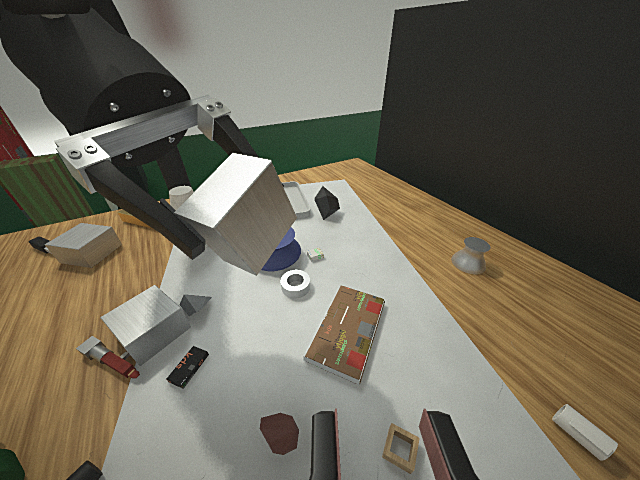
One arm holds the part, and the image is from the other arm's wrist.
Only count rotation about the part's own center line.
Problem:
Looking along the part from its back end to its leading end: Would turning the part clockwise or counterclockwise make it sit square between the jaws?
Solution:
counterclockwise

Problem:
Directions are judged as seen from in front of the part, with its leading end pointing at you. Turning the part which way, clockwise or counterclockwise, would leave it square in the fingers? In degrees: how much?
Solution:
clockwise, 15 deg

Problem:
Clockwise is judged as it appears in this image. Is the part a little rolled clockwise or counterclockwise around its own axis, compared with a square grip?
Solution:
counterclockwise
